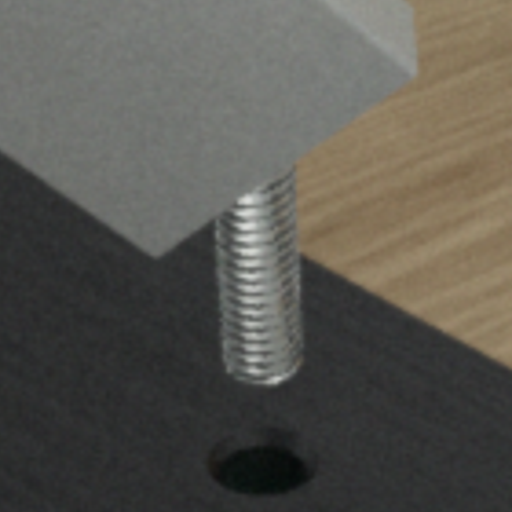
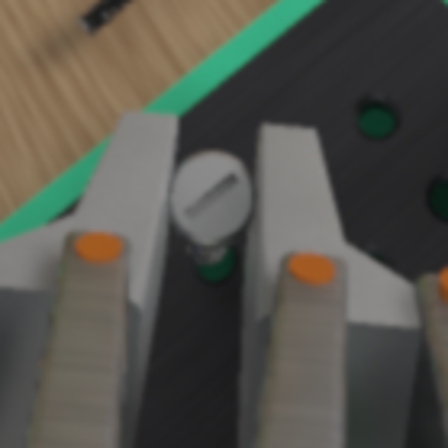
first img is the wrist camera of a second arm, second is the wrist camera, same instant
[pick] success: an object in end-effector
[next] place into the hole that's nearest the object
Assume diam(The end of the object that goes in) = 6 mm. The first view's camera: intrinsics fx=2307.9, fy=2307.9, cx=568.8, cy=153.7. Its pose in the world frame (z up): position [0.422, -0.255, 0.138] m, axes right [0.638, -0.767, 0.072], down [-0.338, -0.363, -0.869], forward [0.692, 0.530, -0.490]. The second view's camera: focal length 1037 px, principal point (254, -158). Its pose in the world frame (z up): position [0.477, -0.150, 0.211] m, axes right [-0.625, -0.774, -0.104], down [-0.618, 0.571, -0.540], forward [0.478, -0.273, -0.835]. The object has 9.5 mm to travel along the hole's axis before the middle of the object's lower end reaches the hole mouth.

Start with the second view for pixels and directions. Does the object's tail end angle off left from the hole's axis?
no
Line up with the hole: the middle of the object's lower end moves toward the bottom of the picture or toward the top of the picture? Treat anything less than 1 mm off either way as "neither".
neither
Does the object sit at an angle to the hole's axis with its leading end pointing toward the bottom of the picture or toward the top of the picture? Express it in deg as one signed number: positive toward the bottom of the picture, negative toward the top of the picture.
-3
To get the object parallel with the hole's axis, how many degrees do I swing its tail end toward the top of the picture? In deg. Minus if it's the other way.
3
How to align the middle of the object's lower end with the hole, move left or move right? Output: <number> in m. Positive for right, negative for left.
0.000
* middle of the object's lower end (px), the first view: (263, 360)
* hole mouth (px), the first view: (262, 461)
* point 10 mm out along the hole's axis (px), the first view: (263, 353)
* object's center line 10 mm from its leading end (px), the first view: (258, 260)
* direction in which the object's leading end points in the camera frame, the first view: [-0.05, 0.78, 0.63]
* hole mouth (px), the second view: (213, 258)
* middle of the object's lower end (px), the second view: (206, 246)
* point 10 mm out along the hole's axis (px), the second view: (205, 245)
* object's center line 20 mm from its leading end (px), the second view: (208, 224)
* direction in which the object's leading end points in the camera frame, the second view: [-0.06, 0.49, 0.87]
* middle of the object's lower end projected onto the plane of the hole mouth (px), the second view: (214, 258)
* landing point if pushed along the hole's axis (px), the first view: (262, 462)
